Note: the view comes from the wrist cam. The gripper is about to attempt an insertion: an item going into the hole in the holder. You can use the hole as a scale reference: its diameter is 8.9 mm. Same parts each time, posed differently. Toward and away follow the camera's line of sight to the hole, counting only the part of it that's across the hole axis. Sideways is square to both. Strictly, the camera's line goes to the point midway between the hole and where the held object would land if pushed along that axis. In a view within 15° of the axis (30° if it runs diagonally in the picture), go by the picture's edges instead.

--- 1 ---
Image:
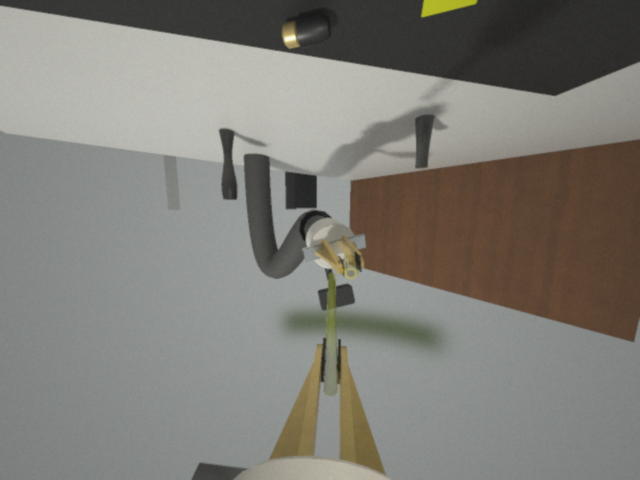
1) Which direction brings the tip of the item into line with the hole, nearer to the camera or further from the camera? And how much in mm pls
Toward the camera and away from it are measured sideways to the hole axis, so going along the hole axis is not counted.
further, 4.0 mm

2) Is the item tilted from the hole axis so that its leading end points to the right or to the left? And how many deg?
left, 1 degree

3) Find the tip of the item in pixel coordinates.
[332, 275]

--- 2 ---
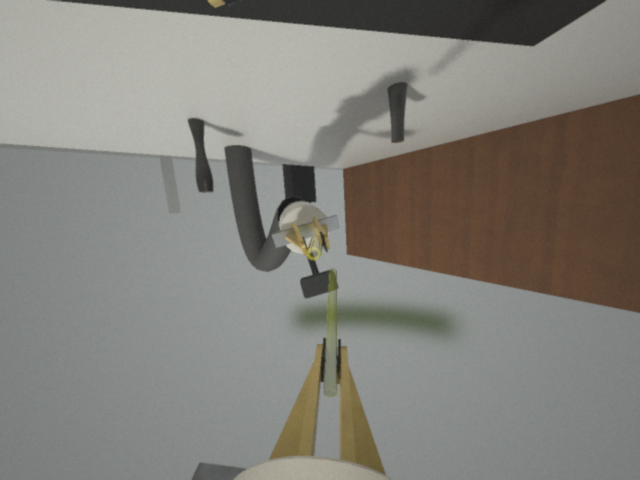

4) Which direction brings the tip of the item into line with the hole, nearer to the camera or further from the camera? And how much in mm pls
nearer, 15.4 mm

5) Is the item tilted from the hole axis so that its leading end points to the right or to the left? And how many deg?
left, 1 degree

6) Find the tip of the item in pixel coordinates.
[333, 271]

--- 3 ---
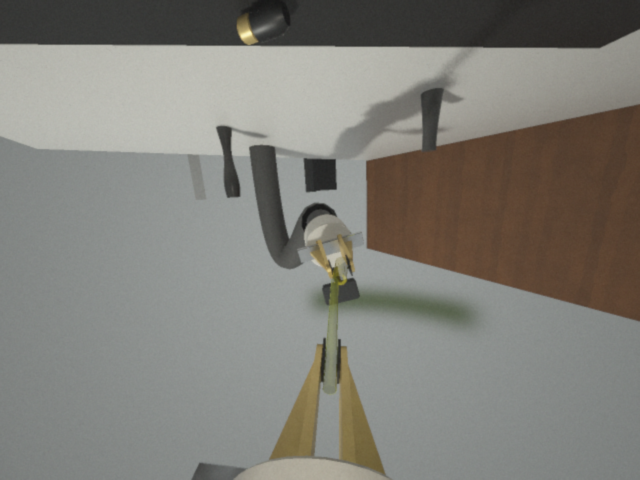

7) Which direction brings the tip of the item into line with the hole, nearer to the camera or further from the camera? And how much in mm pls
nearer, 1.7 mm

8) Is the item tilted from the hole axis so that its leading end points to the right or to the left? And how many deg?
left, 4 degrees

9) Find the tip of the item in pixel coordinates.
[334, 280]

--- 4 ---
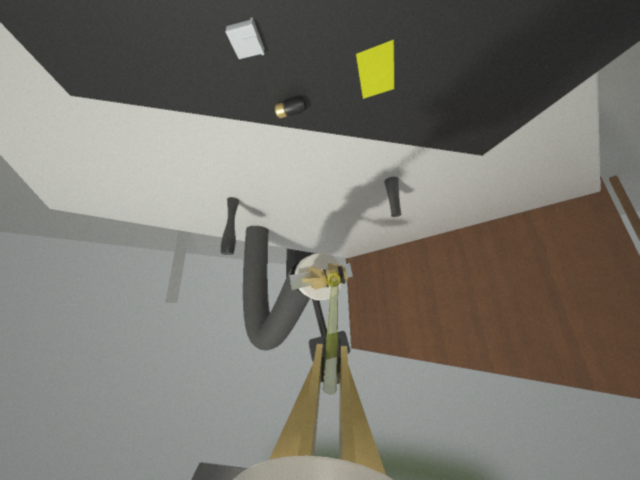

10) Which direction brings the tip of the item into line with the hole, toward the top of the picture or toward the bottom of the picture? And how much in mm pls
0.0 mm

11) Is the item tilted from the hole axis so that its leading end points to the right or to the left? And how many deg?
right, 1 degree

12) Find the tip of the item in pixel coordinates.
[334, 280]

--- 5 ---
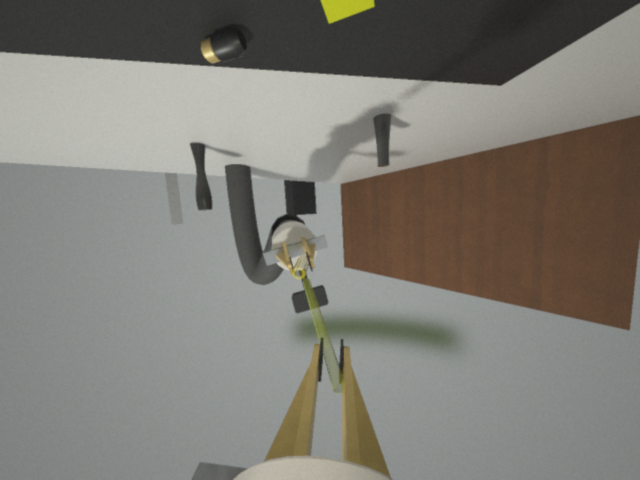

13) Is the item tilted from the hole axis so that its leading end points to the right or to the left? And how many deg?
left, 17 degrees

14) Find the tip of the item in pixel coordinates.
[306, 281]

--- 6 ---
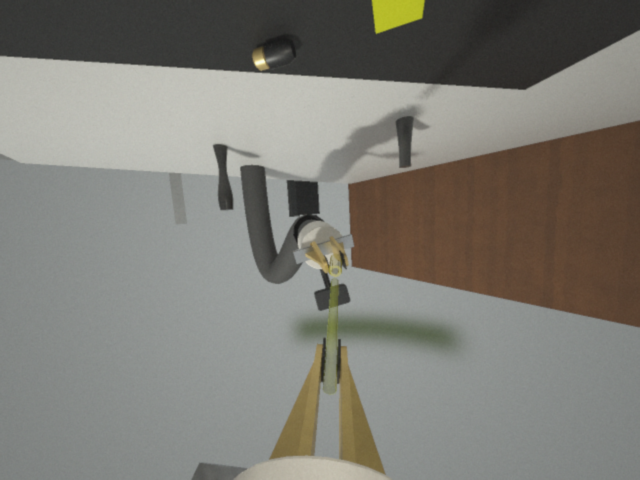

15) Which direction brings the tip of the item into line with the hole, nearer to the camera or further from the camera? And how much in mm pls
0.0 mm

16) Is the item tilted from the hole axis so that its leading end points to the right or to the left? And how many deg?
0 degrees

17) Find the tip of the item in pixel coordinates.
[334, 280]

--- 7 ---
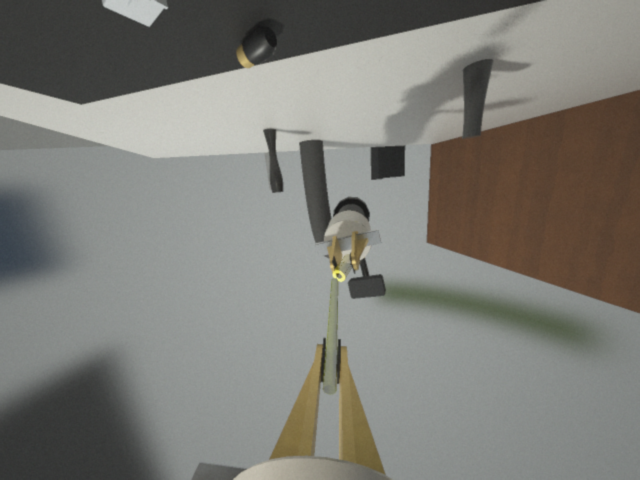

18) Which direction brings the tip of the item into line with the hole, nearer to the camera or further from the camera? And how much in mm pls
further, 3.4 mm

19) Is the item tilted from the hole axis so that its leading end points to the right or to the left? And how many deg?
left, 15 degrees

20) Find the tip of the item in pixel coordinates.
[334, 280]

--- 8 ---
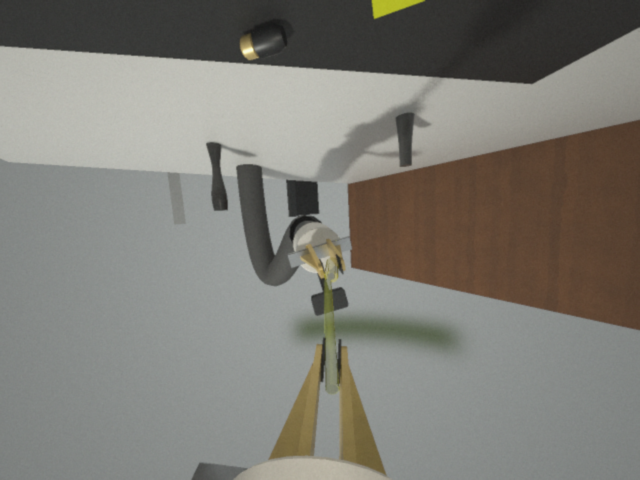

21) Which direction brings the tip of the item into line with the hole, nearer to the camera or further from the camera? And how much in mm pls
nearer, 3.3 mm

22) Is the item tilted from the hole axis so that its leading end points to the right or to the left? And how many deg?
left, 4 degrees

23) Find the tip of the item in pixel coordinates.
[327, 281]
